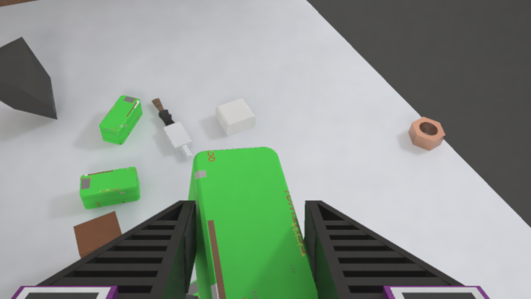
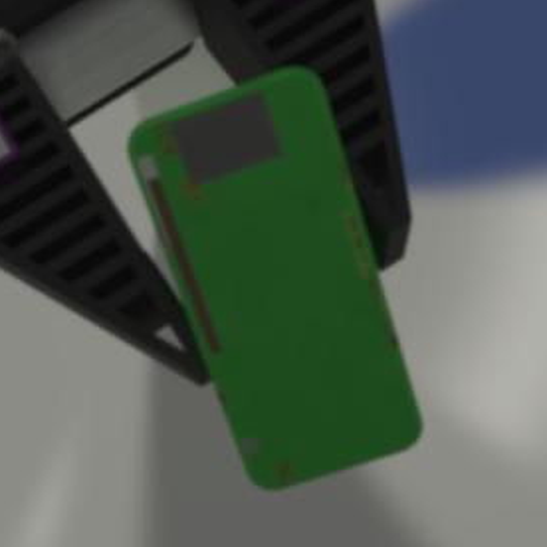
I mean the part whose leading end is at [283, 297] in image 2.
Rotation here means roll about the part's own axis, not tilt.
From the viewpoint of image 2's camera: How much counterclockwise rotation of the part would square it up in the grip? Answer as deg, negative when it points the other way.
12
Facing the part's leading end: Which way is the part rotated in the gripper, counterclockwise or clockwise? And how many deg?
12° clockwise
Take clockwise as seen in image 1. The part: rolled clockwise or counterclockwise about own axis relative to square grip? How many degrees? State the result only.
12° counterclockwise
